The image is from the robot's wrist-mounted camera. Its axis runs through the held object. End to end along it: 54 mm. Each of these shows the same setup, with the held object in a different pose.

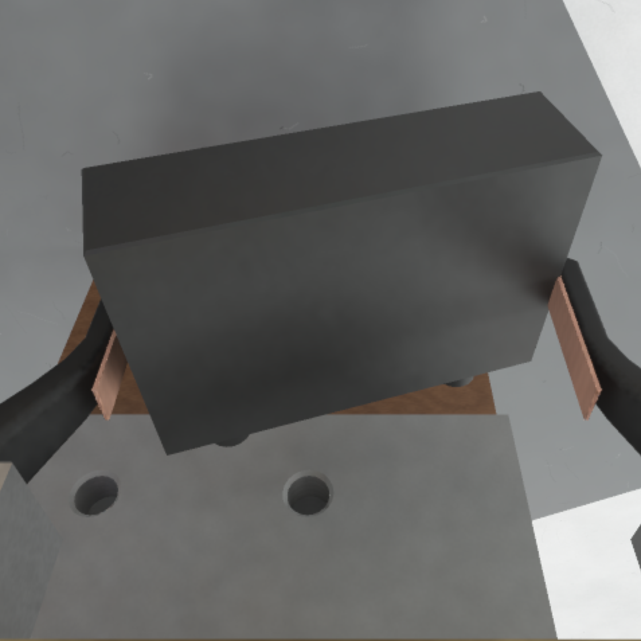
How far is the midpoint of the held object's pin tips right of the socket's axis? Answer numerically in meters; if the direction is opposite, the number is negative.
0.0301
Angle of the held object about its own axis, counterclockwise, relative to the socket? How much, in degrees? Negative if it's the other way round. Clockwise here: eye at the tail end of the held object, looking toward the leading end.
17
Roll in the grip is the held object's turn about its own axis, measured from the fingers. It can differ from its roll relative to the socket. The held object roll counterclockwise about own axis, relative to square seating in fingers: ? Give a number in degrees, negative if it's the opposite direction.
17
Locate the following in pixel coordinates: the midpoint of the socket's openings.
[201, 492]

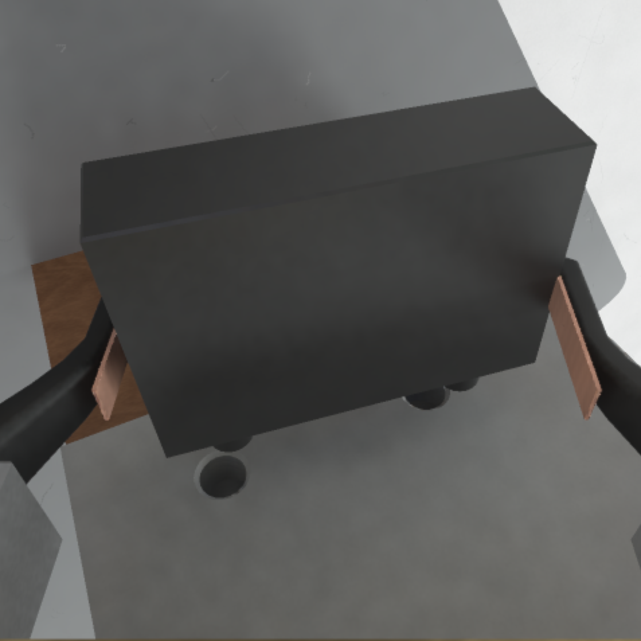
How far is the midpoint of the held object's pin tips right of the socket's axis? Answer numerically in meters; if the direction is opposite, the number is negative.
0.0038
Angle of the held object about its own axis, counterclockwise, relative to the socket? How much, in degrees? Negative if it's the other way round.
-10
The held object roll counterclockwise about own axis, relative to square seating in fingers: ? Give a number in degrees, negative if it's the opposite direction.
16
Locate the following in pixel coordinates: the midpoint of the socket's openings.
[329, 429]

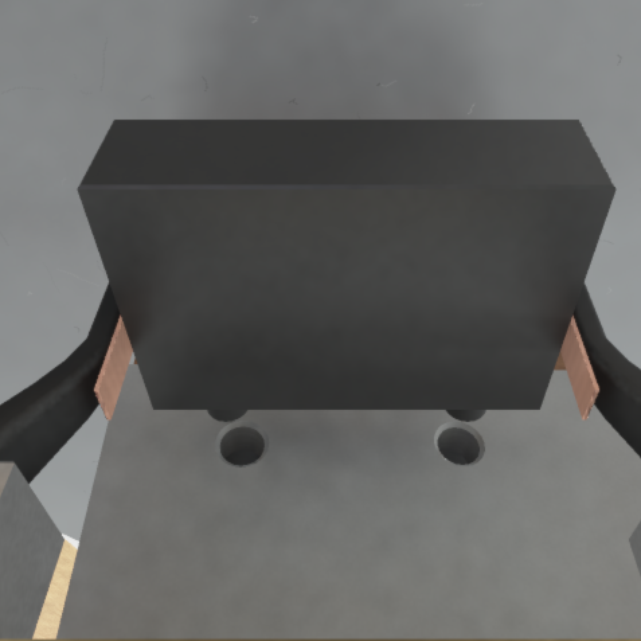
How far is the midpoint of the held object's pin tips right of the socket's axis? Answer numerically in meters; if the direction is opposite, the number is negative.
-0.0025
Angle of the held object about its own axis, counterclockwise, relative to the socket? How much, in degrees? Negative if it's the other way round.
-4
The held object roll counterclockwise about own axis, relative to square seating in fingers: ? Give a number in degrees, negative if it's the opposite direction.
0
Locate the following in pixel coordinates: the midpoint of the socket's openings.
[353, 443]

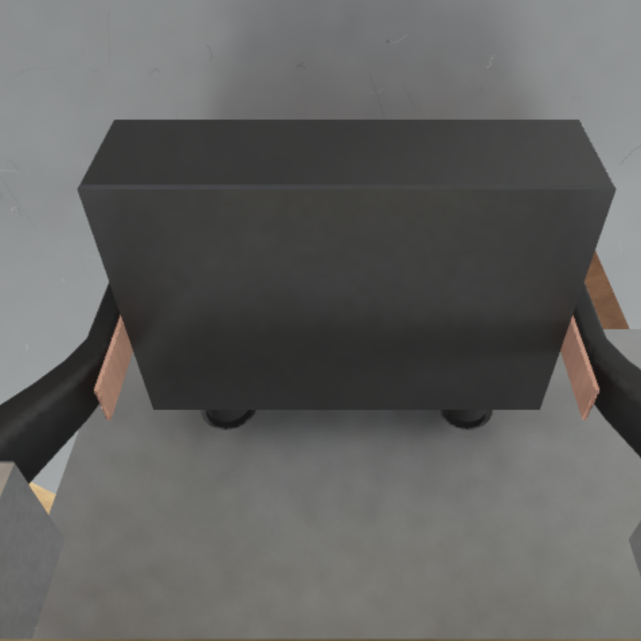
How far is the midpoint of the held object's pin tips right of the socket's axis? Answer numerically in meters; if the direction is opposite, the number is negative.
0.0000
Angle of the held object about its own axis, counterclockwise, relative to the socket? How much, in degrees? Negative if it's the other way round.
0
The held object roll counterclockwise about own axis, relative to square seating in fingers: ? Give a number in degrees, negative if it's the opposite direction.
0
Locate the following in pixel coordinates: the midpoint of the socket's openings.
[346, 405]

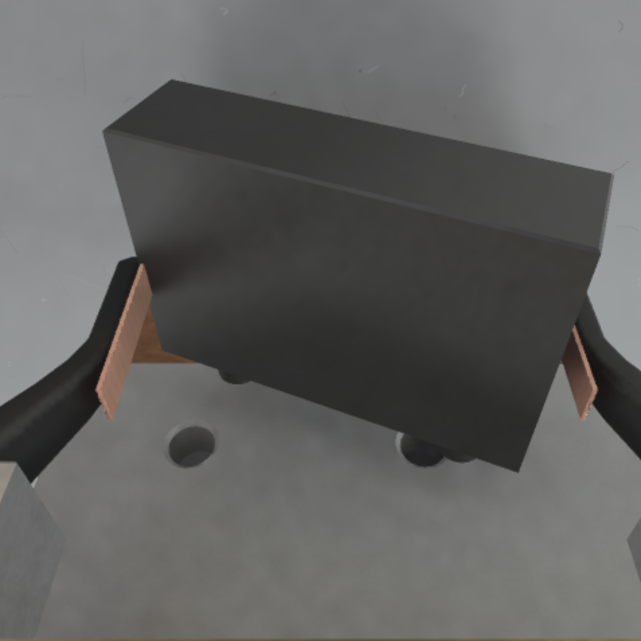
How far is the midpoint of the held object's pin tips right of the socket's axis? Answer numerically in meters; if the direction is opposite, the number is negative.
0.0070
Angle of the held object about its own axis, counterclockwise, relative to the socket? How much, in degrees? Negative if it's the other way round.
-22
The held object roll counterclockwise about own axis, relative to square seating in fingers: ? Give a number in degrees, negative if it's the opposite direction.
-22
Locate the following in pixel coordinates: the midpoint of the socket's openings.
[307, 443]
